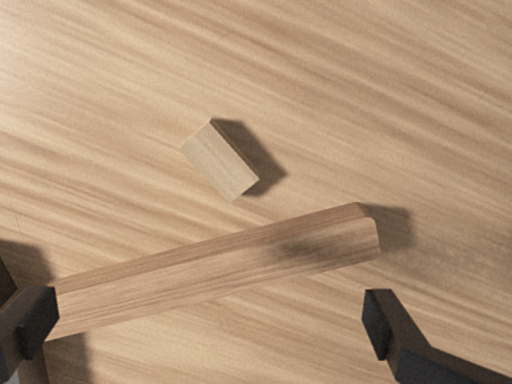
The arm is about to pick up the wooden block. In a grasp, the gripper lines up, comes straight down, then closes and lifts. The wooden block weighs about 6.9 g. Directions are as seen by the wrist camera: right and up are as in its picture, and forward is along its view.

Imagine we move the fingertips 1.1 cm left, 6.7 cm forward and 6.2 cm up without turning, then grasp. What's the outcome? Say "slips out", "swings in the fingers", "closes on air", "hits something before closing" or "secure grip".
secure grip

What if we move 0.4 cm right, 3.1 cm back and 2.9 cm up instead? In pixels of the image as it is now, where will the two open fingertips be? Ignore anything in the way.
(21, 228) and (405, 233)

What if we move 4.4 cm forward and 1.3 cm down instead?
(103, 304) and (338, 306)

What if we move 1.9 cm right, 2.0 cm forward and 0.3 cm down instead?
(129, 296) and (396, 298)

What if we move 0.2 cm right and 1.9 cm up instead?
(64, 248) and (369, 251)

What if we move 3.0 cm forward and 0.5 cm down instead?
(91, 294) and (345, 296)

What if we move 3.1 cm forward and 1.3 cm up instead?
(92, 253) and (344, 255)
